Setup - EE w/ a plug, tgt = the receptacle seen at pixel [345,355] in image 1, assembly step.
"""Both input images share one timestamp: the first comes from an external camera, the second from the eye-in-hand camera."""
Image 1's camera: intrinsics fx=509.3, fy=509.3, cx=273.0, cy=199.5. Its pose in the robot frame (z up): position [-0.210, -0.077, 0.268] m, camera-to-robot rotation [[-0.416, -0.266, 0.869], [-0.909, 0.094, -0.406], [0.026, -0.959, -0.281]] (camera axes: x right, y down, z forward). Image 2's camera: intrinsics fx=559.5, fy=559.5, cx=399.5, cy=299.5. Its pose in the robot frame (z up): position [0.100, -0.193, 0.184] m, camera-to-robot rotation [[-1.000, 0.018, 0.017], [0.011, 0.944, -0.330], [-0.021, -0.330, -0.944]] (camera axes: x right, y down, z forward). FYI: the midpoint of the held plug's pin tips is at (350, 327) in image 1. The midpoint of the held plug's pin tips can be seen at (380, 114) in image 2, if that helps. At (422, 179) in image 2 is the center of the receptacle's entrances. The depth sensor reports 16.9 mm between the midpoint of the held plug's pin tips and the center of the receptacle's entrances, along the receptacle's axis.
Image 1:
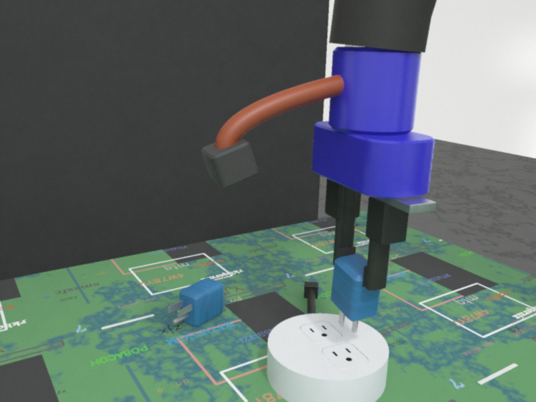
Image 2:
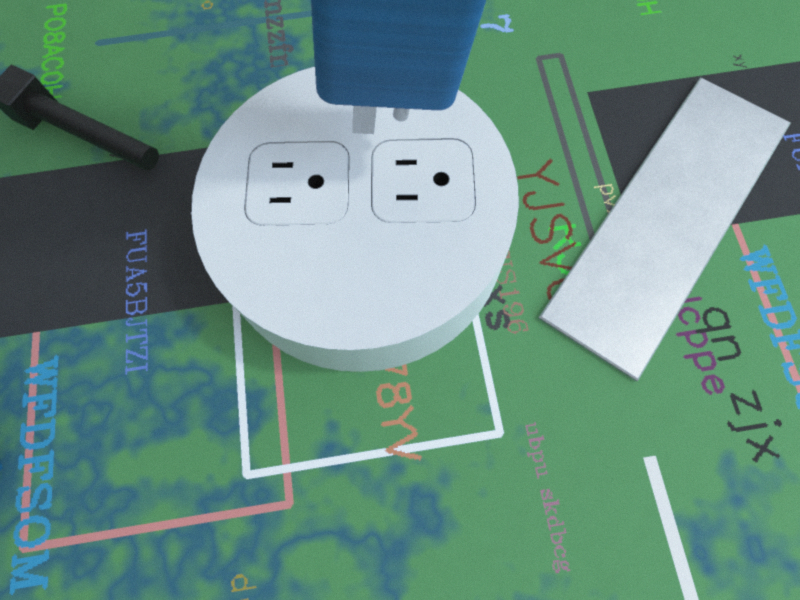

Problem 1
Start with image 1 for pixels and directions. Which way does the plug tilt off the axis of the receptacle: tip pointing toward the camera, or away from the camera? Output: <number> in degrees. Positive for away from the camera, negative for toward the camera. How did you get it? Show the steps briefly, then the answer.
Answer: If it were straight, the plug would be seen about 60° from end-on
It's seen about 53° from end-on
Its top leans 60 - 53 = 7° toward the camera, so its tip points away from the camera
Answer: 7
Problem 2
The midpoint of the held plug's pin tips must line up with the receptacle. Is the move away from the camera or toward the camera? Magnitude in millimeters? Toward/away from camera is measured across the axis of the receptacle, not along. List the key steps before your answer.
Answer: Image 1: tip at (350, 327), receptacle at (345, 355)
Image 2: tip at (380, 114), receptacle at (422, 179)
Let g be the gap along the axis, d the offset away from image 1's camera, and s the offset to the right in image 1
s ≈ 2.7 mm
In image 1 it looks 23.4 mm out along the axis: 0.84 g + 0.54 d = 23.4
In image 2 it looks -13.0 mm across the axis (right is positive): -0.85 d + 0.53 s = -13.0
Solving: g = 16.9 mm, d = 17.0 mm
Answer: toward, 17.0 mm
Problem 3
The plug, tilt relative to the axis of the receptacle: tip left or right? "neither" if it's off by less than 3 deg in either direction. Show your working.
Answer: Tip at (350, 327)
50 mm back along its center line: (357, 276)
If it were straight, that would be at (354, 272)
The difference has a component of 2.5 px right
At about 1.25 px/mm, that's 2.5 / 1.25 = 2.0 mm
Its top leans asin(2.0 / 50) = 2° that way, so its tip points left
Answer: neither
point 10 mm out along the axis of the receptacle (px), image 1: (345, 344)
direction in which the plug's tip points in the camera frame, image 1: [-0.04, 0.91, 0.40]
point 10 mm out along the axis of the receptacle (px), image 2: (423, 161)
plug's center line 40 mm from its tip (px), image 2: (393, 7)
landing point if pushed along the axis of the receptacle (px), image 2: (383, 147)
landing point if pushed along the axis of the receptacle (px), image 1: (349, 344)
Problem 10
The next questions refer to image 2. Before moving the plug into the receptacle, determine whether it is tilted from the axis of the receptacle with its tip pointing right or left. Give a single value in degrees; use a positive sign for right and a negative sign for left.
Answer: -7
